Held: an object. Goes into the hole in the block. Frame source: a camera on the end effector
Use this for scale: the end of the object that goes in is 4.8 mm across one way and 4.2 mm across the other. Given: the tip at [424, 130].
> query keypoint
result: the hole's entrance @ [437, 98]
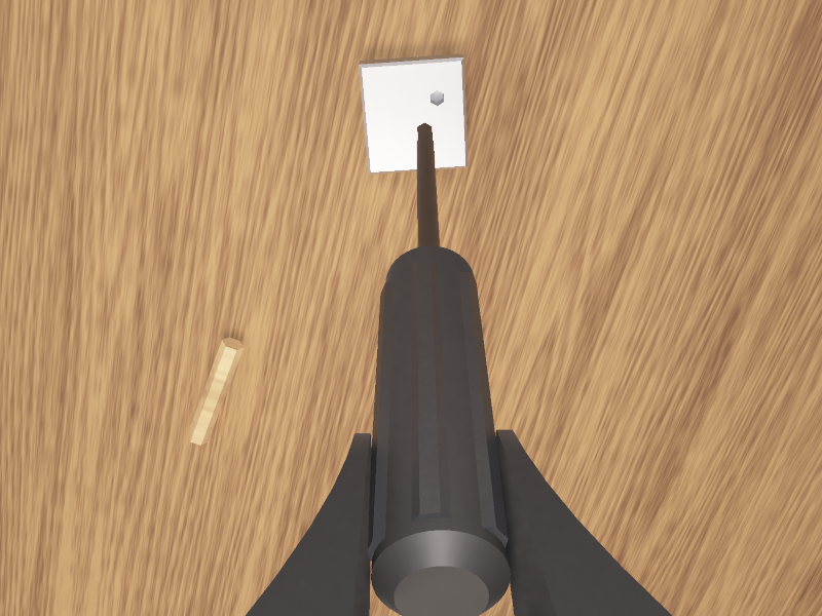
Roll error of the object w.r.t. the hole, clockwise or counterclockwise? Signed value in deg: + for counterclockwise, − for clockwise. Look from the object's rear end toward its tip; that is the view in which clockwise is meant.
-3
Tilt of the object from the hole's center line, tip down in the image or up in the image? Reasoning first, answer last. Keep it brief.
Tip at [424, 130]
50 mm back along its center line: [427, 209]
If it were straight, that would be at [431, 179]
The difference has a component of 29.9 px down in the image
At about 4.13 px/mm, that's 29.9 / 4.13 = 7.2 mm
Its rear end leans asin(7.2 / 50) = 8° that way, so its tip points up in the image
Answer: Up
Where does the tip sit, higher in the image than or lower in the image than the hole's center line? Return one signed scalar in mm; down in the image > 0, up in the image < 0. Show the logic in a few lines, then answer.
Tip at [424, 130], hole at [437, 98]
Gap along the axis ≈ 43.7 mm
Pushed straight in, it lands at [420, 100]
Its miss has a component of 1.7 px down in the image
Scale that way ≈ 3.04 px/mm
Offset = 1.7 / 3.04 = 0.6 mm
Answer: +0.6
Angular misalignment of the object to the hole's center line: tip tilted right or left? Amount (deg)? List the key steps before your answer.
Tip at [424, 130]
50 mm back along its center line: [427, 209]
If it were straight, that would be at [431, 179]
The difference has a component of 3.8 px left
At about 4.29 px/mm, that's 3.8 / 4.29 = 0.9 mm
Its rear end leans asin(0.9 / 50) = 1° that way, so its tip points right
Answer: Right, 1°
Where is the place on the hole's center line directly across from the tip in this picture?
[444, 128]
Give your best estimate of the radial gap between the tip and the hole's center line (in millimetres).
5.5 mm
